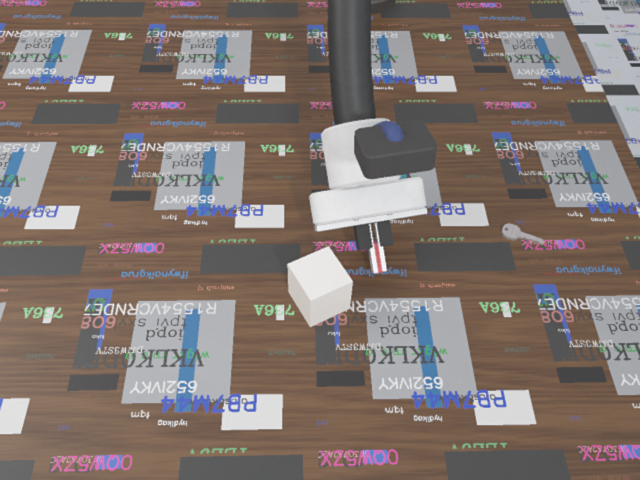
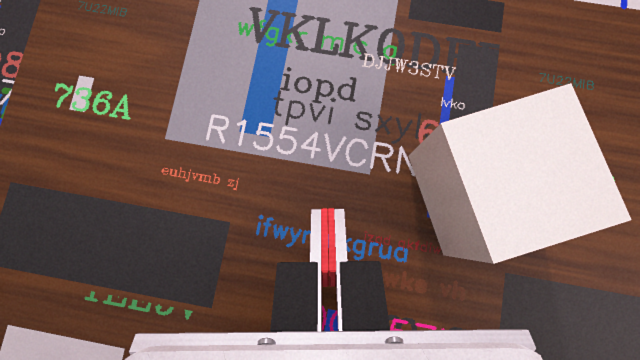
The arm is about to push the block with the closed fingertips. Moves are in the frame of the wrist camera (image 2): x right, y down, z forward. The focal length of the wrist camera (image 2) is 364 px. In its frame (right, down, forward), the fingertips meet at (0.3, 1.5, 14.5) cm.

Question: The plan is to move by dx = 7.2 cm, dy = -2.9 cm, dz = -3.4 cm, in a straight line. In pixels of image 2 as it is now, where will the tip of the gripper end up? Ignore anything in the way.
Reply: (566, 131)

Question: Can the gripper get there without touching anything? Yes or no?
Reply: No
